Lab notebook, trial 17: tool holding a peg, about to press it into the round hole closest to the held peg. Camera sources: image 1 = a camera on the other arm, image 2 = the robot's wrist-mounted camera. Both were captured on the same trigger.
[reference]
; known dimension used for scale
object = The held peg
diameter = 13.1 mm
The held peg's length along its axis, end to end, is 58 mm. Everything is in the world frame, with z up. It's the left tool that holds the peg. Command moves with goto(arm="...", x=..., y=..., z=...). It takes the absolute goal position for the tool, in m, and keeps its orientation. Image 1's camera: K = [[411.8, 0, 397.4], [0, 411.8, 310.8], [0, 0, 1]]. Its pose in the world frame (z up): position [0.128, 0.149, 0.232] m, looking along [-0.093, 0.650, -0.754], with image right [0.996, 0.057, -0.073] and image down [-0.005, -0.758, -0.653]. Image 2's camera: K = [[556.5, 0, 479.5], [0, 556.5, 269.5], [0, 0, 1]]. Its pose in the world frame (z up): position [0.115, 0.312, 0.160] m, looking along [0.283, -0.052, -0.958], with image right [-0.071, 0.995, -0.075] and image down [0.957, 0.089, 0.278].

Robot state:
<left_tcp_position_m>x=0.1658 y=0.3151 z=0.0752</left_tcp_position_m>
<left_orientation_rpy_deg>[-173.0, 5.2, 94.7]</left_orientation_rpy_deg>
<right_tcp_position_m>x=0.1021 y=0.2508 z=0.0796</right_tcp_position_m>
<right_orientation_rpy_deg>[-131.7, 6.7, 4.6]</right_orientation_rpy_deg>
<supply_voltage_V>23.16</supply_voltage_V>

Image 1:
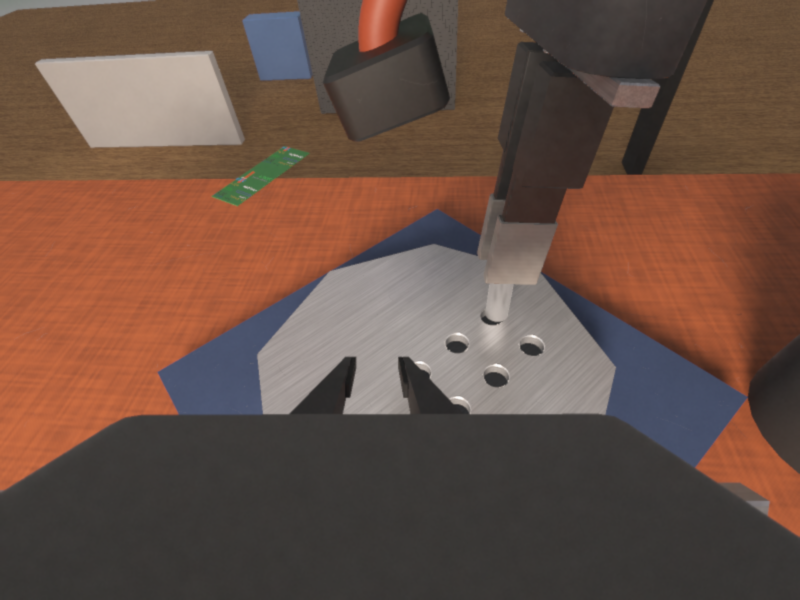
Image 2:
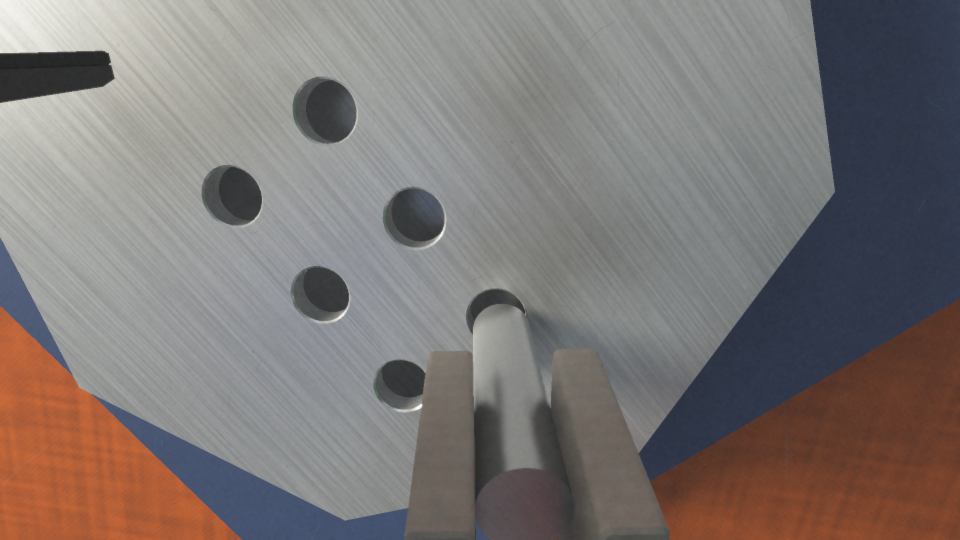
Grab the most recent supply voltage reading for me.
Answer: 23.16 V
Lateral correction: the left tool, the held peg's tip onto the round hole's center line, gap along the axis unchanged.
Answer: goto(arm="left", x=0.1631, y=0.3138, z=0.0752)
